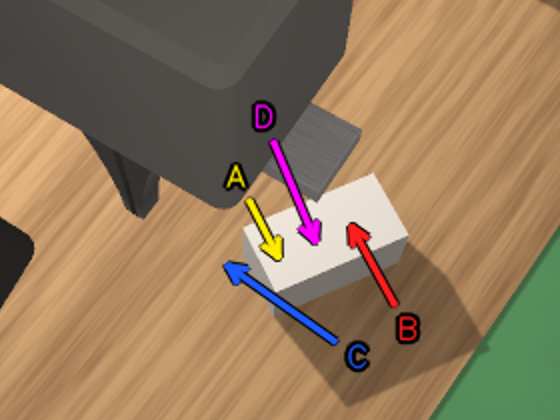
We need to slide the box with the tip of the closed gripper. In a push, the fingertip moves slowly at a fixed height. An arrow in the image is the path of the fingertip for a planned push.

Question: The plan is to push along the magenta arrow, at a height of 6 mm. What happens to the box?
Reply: It slides along with almost no turn.
